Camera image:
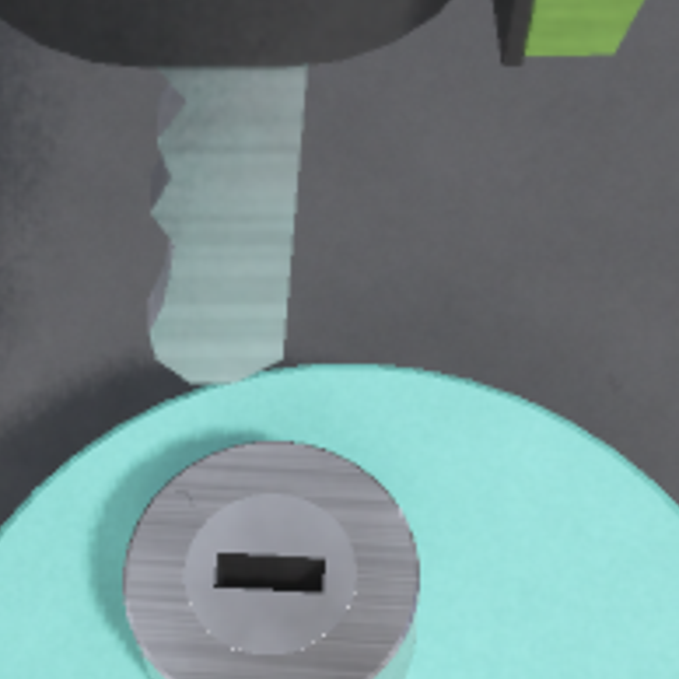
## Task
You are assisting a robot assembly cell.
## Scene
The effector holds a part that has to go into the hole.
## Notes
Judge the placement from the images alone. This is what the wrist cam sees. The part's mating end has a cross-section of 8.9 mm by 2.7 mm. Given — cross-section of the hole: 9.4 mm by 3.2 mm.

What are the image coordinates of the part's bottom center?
(212, 366)
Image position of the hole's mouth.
(270, 572)
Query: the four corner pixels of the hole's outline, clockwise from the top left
(217, 552), (325, 558), (323, 593), (214, 587)
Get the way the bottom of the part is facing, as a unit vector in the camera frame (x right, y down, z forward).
[0.00, 0.46, 0.89]
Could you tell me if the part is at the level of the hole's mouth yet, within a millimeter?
No
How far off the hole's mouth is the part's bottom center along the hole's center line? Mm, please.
37.1 mm
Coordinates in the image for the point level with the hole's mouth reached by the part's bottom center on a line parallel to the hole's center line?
(250, 570)
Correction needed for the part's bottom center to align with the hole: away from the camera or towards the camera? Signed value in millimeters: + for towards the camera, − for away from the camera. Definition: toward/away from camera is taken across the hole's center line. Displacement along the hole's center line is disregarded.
0.5
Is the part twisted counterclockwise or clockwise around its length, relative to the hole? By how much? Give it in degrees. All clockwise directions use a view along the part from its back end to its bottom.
Counterclockwise, 6°
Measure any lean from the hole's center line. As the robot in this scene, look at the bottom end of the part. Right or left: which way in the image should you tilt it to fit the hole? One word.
right
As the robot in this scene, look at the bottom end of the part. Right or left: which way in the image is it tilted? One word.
left
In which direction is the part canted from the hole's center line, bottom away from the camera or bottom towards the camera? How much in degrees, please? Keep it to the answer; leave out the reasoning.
Towards, 3°
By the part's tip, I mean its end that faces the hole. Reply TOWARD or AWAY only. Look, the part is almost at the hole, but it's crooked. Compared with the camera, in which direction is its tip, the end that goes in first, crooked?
TOWARD
